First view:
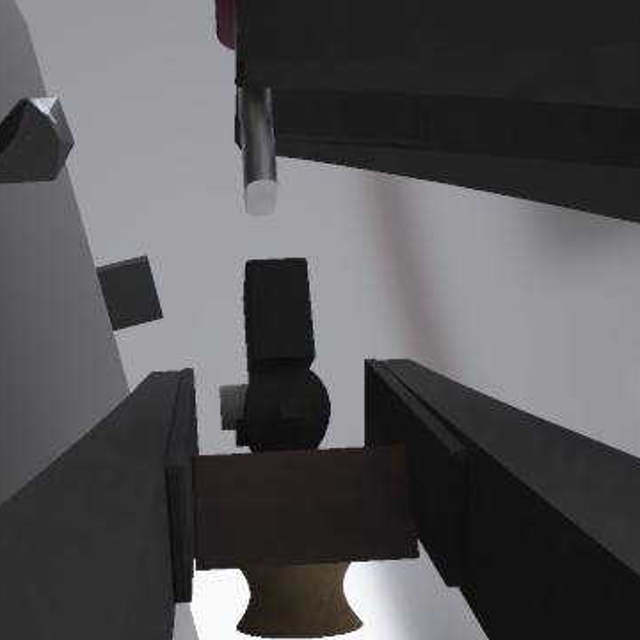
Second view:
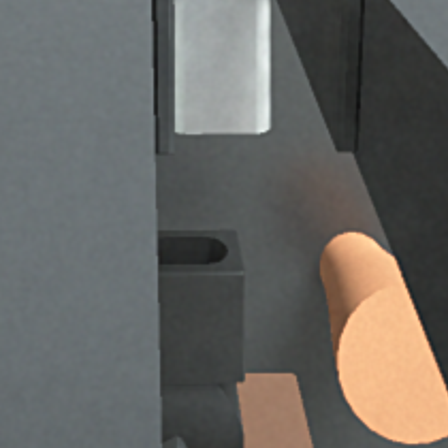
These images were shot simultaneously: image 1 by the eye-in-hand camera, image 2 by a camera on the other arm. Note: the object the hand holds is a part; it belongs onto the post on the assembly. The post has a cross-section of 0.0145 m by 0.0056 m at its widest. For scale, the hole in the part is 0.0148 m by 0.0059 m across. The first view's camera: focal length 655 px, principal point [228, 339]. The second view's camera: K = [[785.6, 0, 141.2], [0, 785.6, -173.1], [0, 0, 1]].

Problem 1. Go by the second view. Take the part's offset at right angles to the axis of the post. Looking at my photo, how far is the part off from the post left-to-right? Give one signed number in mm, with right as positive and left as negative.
-6.2 mm
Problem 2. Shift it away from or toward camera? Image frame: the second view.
Away
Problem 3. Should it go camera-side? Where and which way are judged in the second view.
No.
